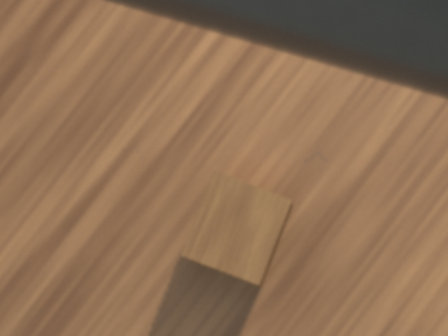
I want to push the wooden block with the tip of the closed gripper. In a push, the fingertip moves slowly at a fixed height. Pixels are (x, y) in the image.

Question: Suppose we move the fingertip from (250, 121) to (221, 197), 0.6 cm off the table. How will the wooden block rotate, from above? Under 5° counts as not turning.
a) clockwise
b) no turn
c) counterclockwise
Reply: c
